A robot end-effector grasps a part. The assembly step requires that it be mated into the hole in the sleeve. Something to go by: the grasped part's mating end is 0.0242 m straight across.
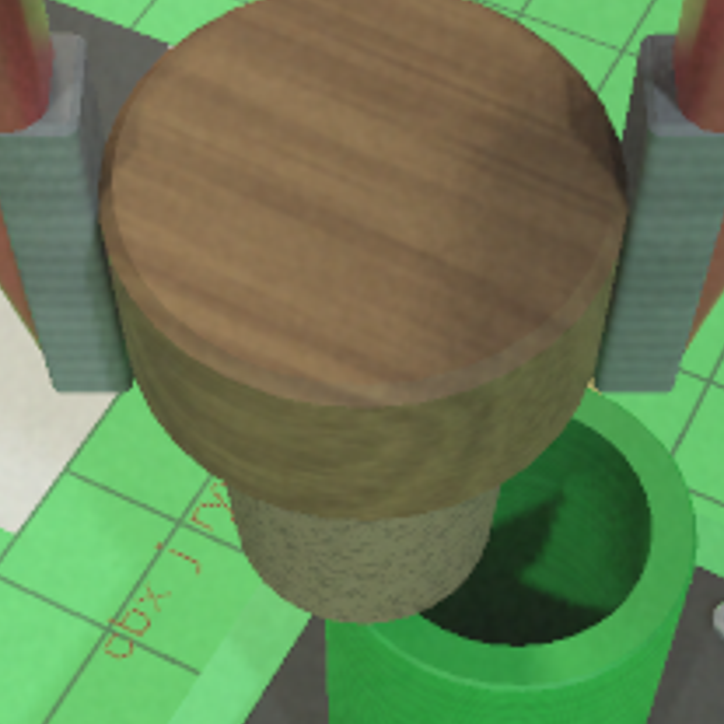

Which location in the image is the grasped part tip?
(363, 505)

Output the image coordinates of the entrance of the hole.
(509, 519)

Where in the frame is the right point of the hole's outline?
(652, 529)

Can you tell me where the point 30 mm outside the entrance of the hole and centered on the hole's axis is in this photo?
(538, 306)

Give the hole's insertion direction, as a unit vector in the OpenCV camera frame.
[0.00, 0.54, 0.84]

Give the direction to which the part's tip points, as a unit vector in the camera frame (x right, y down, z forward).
[0.00, 0.48, 0.88]

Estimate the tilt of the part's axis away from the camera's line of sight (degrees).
27.4 deg

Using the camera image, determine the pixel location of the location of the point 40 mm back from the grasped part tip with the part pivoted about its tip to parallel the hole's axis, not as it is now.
(364, 194)

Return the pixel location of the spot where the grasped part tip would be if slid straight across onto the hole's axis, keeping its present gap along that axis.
(511, 505)

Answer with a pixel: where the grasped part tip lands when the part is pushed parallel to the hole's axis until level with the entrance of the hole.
(363, 519)

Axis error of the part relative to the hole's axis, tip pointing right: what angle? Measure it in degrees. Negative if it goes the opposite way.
-0.2

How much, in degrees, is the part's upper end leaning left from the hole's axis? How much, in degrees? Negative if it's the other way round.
-0.2

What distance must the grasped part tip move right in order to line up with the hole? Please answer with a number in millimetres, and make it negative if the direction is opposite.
12.7

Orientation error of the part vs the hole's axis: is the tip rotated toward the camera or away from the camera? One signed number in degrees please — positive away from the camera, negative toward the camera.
4.2

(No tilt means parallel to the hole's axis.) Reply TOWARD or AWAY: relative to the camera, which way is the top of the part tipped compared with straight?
TOWARD
